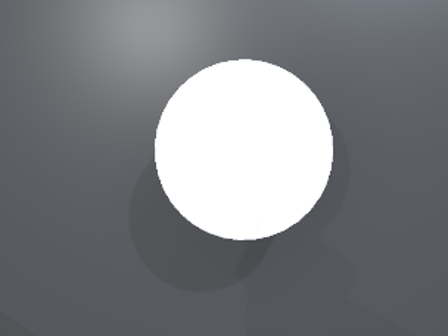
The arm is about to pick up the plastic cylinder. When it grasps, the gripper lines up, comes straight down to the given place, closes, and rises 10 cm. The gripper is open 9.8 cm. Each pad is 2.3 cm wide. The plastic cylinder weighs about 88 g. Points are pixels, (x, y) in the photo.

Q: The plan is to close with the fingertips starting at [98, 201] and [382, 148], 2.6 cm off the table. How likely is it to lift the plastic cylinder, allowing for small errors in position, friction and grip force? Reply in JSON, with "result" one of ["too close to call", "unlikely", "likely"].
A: {"result": "likely"}
